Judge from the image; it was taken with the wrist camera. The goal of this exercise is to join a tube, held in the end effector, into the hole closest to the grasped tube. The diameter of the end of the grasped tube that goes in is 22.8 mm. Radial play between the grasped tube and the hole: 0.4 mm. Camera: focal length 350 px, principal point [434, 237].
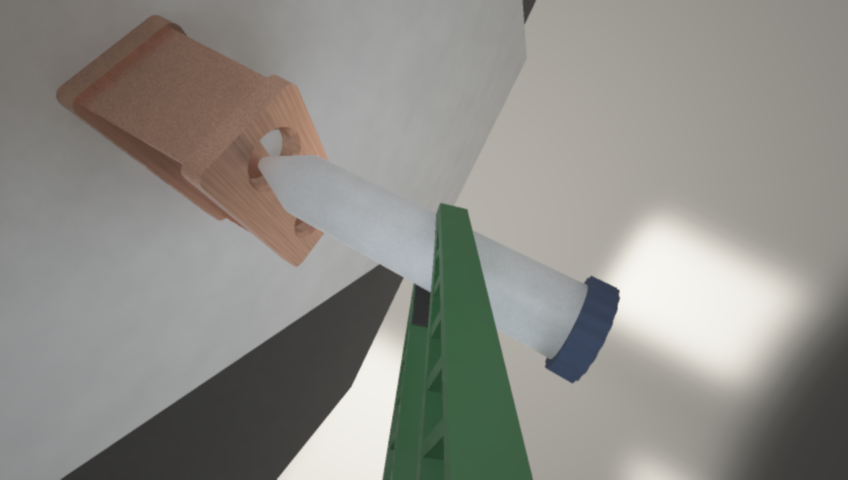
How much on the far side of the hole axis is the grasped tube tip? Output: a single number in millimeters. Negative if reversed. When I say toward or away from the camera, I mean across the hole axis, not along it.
-6.8
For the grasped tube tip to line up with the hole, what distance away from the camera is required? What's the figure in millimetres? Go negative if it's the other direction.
6.8
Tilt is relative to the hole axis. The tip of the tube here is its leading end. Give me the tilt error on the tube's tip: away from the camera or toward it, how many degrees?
Away from the camera, 8°
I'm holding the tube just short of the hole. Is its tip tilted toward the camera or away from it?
Away from the camera.
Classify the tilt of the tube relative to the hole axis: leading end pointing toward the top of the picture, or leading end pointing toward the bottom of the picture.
down
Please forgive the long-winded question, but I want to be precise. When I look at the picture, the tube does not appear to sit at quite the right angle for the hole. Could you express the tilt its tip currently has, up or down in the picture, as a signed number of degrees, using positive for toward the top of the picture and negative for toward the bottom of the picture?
-2°
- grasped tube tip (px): [264, 164]
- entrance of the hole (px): [276, 160]
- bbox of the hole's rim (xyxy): [252, 131, 297, 187]
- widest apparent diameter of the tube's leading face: 15 px
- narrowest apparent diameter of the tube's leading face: 12 px
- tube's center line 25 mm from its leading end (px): [316, 190]
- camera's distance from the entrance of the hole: 15.3 cm
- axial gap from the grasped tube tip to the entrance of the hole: 1.5 mm
